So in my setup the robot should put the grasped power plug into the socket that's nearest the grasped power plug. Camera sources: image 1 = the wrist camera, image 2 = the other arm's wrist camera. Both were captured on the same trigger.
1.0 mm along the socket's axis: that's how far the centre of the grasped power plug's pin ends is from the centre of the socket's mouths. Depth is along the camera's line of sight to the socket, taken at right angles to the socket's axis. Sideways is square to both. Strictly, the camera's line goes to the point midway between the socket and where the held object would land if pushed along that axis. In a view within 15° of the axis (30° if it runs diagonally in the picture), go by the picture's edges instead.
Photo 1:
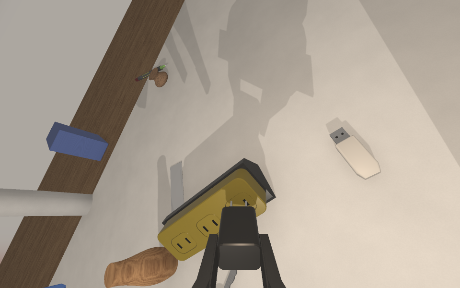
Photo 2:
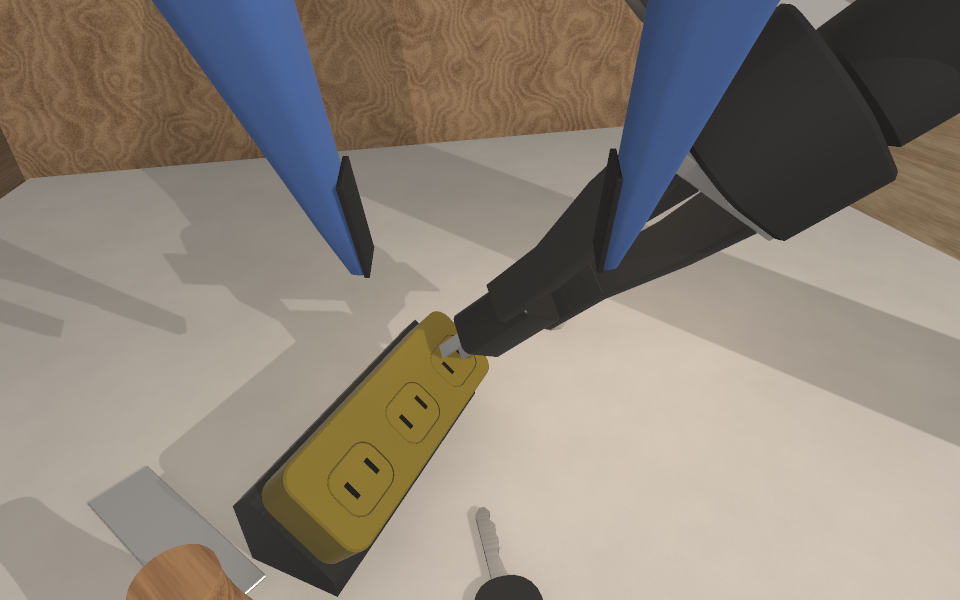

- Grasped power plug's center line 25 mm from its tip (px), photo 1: (238, 223)
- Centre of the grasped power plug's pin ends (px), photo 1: (238, 203)
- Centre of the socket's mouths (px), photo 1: (240, 206)
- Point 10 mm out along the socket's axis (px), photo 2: (466, 350)
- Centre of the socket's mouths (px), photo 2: (454, 360)
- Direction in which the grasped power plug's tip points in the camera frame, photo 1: [0.04, -0.28, 0.96]
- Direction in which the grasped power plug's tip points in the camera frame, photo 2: [-0.69, 0.48, 0.54]
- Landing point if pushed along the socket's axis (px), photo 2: (449, 354)
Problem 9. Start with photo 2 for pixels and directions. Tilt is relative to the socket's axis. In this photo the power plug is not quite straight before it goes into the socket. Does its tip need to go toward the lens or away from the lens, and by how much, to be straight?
Away from the lens, 7°
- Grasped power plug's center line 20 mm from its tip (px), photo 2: (480, 334)
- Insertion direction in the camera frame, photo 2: [-0.60, 0.49, 0.63]
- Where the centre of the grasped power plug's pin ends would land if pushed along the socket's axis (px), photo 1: (238, 202)
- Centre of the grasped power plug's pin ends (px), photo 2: (450, 353)
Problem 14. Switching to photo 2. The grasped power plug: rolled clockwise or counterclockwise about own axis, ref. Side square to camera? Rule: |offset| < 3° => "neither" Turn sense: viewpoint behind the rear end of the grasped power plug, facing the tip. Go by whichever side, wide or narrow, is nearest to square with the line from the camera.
Clockwise
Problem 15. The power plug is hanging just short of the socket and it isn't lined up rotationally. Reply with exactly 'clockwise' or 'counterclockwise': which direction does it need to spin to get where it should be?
counterclockwise
